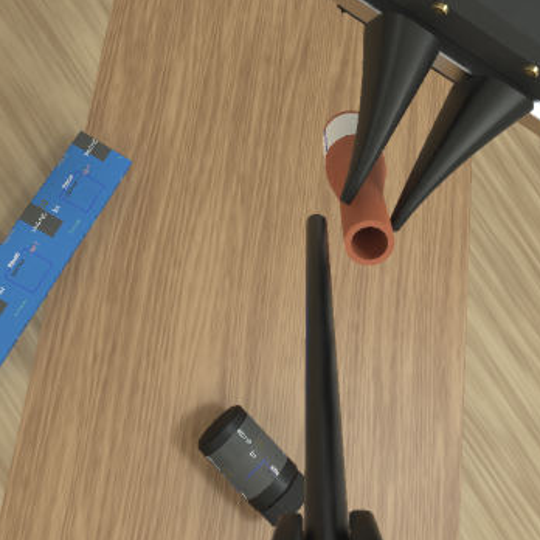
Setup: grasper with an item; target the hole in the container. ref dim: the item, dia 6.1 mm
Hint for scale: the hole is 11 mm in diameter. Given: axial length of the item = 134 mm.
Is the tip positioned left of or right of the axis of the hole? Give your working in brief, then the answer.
Tip at (316, 223), hole at (369, 243)
Gap along the axis ≈ 4.3 mm
Pushed straight in, it lands at (316, 217)
Its miss has a component of 49.9 px left
Scale that way ≈ 3.42 px/mm
Offset = 49.9 / 3.42 = 14.6 mm
So: Left
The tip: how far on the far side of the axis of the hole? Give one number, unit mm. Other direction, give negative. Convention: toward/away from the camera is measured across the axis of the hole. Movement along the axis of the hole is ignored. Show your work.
Tip at (316, 223), hole at (369, 243)
Gap along the axis ≈ 4.3 mm
Pushed straight in, it lands at (316, 217)
Its miss has a component of 32.0 px towards the camera
Scale that way ≈ 3.06 px/mm
Offset = 32.0 / 3.06 = 10.5 mm
So: -10.5
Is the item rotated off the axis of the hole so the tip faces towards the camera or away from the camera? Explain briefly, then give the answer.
If it were straight, the item would be seen about 26° from end-on
It's seen about 20° from end-on
Its tail end leans 26 - 20 = 6° towards the camera, so its tip points away from the camera
So: Away
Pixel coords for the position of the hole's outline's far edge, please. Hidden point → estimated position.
(371, 259)
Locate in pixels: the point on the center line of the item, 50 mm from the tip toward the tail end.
(319, 302)
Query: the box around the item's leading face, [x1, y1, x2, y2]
[306, 213, 327, 233]
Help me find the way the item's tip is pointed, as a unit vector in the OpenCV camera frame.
[0.01, -0.31, 0.95]
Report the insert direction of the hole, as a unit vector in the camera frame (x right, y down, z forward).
[0.00, -0.40, 0.92]
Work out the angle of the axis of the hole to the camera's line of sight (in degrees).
28 degrees
